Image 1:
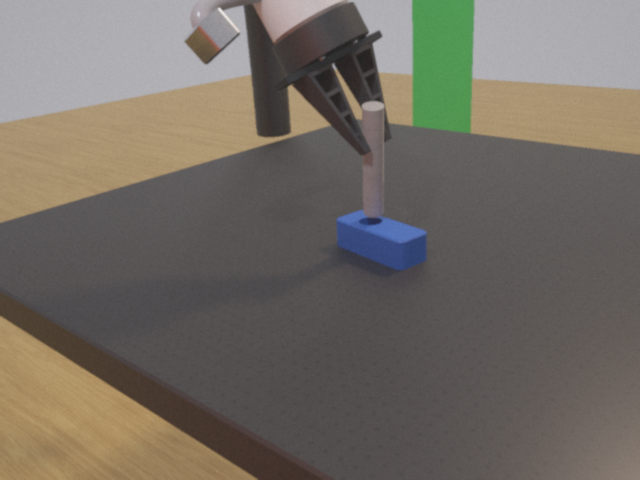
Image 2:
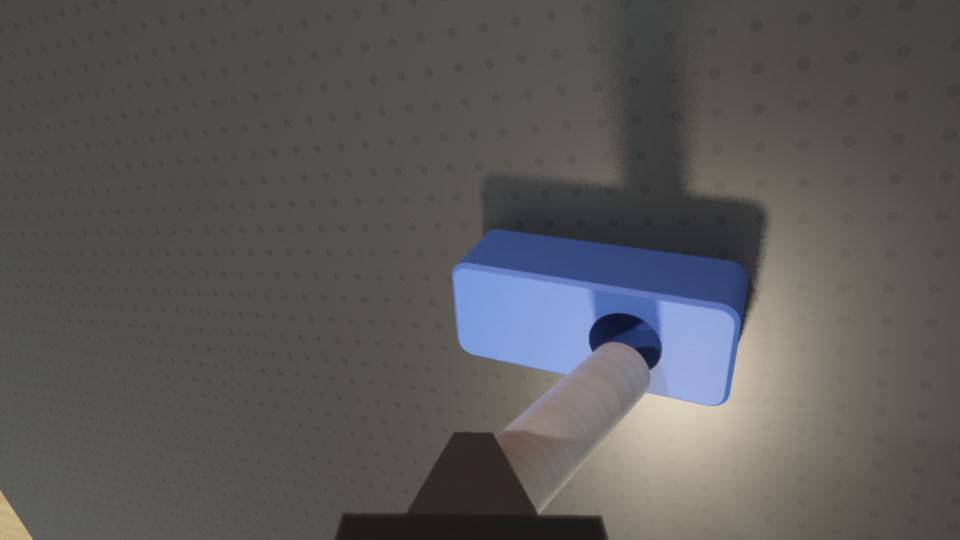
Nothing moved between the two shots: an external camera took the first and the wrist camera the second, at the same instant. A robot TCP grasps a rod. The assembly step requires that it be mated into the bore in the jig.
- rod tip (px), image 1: x=373, y=211
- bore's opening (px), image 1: x=370, y=221
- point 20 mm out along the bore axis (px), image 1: x=369, y=198
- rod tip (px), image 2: x=619, y=372
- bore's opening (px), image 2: x=624, y=344
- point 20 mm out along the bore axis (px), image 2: x=605, y=390
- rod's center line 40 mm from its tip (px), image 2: x=543, y=447
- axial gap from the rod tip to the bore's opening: 6.8 mm
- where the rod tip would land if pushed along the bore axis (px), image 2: x=625, y=357
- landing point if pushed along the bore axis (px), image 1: x=373, y=219

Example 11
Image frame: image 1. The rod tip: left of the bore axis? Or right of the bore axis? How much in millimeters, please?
right, 2.6 mm

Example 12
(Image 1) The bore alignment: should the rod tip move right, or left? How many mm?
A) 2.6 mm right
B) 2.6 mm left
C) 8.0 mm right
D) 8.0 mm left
B

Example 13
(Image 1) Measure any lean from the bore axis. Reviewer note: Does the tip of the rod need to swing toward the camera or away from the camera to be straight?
The tip needs to swing 14.1° toward the camera.

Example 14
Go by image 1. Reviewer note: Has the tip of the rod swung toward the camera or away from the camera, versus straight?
The tip has swung 14.1° away from the camera.

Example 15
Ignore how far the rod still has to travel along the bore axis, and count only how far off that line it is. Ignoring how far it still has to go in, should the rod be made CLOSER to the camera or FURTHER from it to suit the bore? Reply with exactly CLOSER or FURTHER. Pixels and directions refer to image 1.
CLOSER

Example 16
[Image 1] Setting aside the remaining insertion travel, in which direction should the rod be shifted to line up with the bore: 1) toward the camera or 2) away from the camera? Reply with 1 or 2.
1

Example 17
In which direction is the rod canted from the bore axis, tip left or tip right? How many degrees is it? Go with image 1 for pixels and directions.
left, 0.9°

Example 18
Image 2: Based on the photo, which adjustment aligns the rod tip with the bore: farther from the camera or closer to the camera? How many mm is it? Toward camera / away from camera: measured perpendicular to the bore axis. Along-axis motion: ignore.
closer, 3.7 mm

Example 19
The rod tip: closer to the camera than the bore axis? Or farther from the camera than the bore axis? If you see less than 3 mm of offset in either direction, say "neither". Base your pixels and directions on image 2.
farther
